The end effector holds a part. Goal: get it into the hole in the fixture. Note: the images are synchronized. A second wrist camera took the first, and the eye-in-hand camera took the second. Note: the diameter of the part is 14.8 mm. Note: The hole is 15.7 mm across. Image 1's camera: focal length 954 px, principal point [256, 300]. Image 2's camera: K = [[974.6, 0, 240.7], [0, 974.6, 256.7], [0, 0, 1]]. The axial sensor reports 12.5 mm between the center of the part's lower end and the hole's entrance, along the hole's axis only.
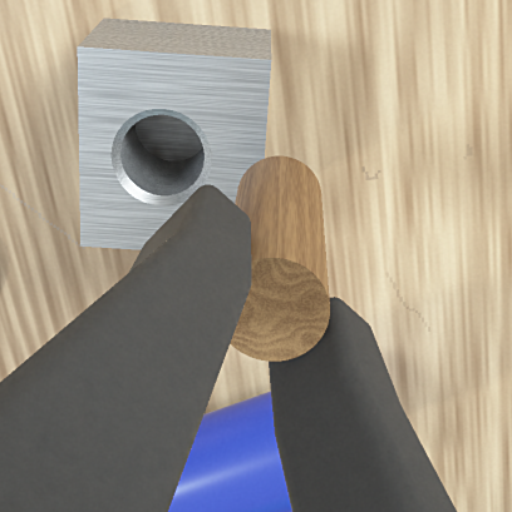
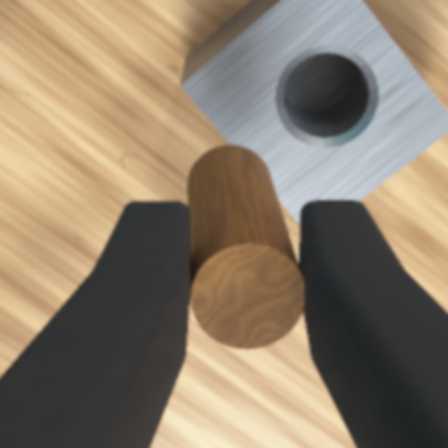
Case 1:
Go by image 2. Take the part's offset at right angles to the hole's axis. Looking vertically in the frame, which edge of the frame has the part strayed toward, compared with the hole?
The bottom edge
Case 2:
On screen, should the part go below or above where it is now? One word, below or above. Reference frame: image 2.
above
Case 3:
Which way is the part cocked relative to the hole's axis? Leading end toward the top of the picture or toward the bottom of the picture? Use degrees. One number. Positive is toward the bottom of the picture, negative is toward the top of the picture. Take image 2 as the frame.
0
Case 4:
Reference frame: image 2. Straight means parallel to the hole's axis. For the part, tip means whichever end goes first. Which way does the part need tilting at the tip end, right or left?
Right
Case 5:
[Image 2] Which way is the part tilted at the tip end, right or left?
Left
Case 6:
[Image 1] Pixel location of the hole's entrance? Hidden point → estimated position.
[161, 158]
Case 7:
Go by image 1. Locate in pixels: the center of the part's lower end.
[279, 197]
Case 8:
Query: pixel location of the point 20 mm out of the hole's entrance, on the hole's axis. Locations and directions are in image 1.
[149, 194]
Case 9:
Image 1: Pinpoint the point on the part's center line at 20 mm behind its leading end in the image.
[276, 236]
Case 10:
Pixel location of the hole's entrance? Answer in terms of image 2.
[327, 97]
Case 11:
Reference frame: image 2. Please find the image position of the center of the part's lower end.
[229, 186]
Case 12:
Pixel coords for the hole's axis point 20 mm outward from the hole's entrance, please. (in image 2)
[339, 124]
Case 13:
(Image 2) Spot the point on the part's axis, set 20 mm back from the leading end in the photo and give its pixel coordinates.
[236, 224]
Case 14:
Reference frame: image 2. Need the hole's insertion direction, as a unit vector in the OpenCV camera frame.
[-0.02, -0.37, 0.93]
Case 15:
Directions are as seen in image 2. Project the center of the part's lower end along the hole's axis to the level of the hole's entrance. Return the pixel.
[229, 165]
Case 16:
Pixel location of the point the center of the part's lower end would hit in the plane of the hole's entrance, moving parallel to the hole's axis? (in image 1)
[278, 174]
